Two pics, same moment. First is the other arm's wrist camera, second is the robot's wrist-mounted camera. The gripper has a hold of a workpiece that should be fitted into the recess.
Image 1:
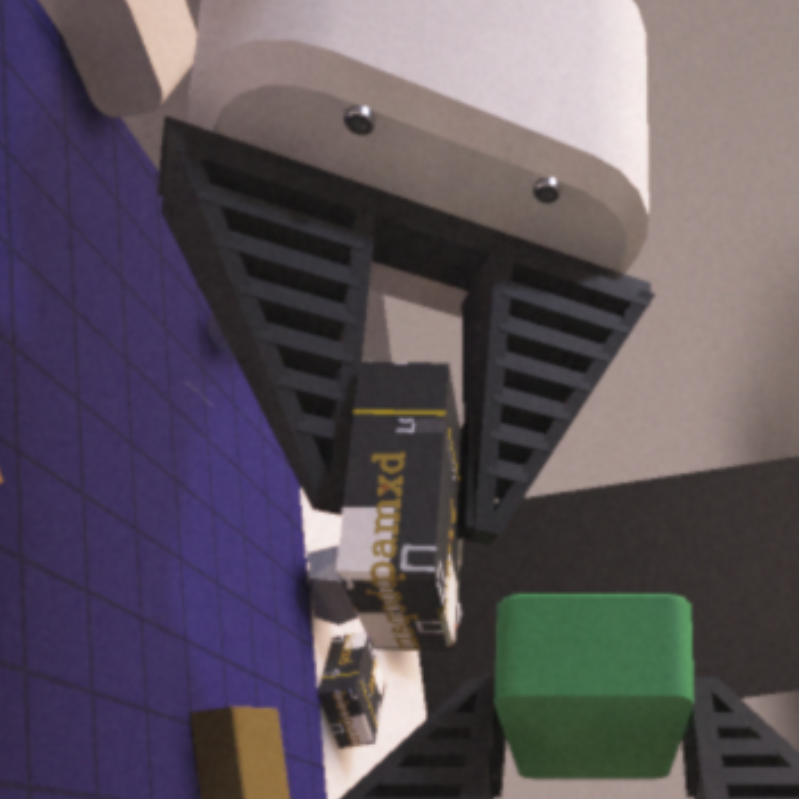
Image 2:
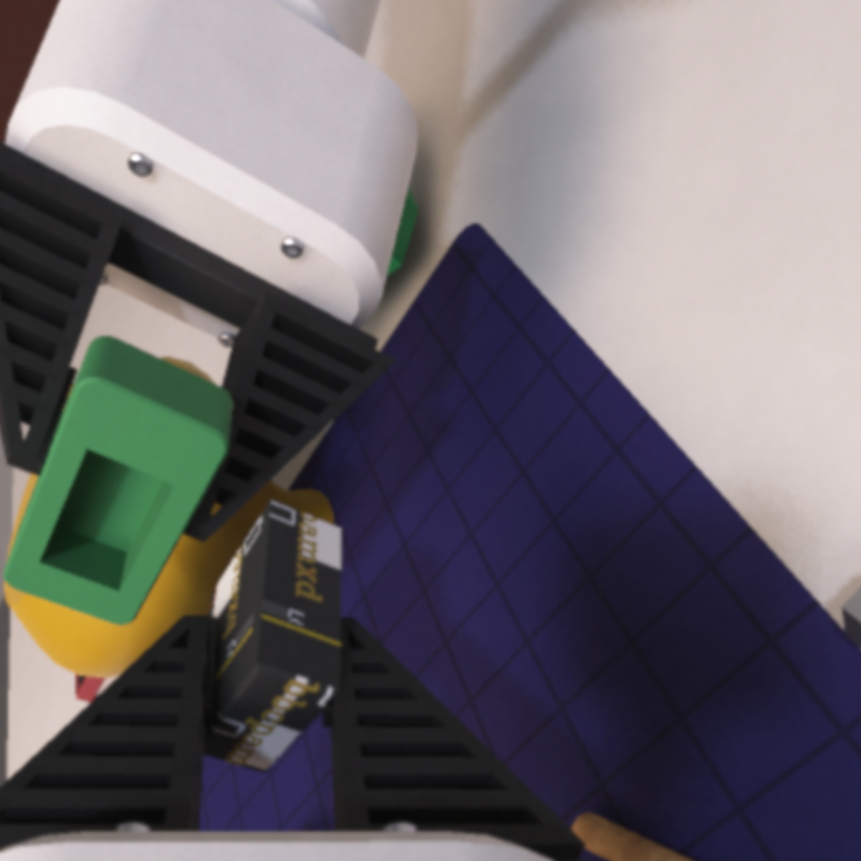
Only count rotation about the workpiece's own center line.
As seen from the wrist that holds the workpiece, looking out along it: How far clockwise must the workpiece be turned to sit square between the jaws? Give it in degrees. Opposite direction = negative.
-25
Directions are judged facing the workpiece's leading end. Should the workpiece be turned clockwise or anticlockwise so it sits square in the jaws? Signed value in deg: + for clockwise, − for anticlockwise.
25
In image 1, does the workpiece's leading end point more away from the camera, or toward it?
Toward
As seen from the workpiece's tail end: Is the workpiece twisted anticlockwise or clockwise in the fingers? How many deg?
Clockwise, 25°
